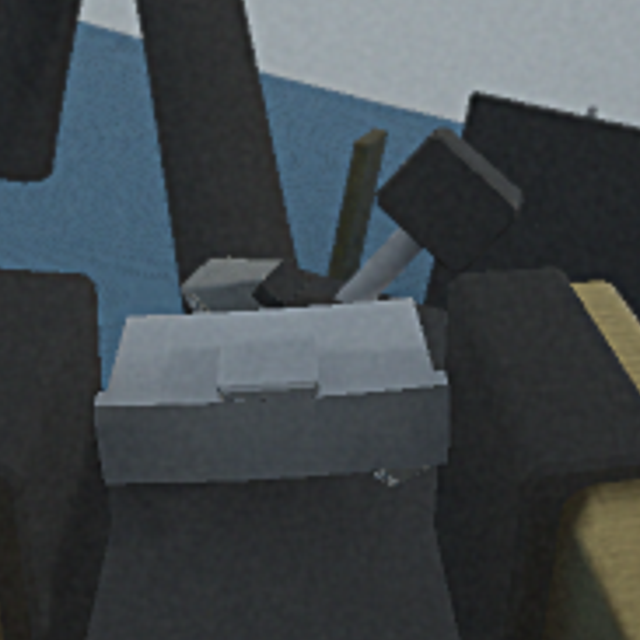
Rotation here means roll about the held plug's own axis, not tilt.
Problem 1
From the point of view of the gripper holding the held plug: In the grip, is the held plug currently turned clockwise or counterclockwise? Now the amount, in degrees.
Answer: 4° counterclockwise
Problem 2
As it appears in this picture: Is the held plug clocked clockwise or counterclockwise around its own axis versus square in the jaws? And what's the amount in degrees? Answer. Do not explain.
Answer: 4° counterclockwise
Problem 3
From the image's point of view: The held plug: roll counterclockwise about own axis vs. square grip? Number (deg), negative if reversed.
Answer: +4
